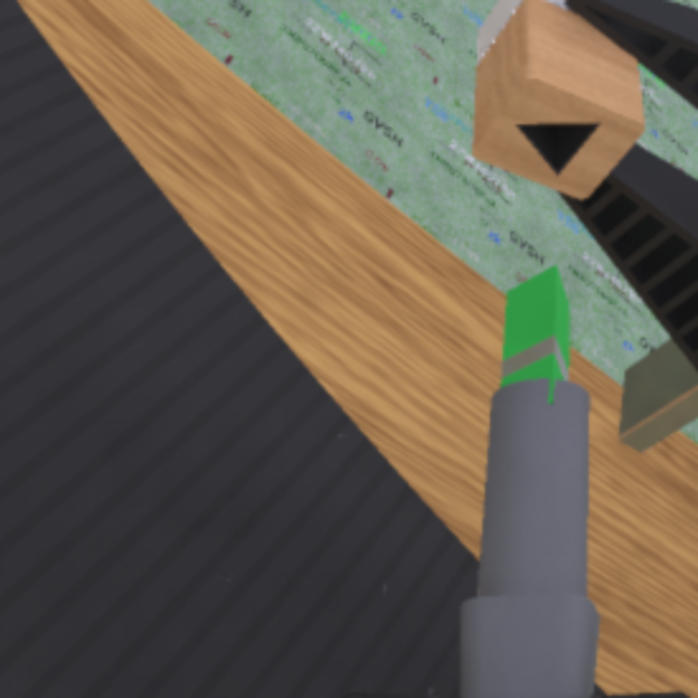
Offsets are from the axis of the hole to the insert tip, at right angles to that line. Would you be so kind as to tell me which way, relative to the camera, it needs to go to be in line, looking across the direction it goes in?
Toward the camera
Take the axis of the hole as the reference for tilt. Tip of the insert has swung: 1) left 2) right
2
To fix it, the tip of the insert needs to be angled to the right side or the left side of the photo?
It needs to be angled to the left side.
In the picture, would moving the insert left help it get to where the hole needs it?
No
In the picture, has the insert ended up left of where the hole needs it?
Yes
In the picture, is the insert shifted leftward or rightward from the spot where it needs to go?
It's shifted leftward.
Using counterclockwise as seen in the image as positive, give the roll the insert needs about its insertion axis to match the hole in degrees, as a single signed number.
-42
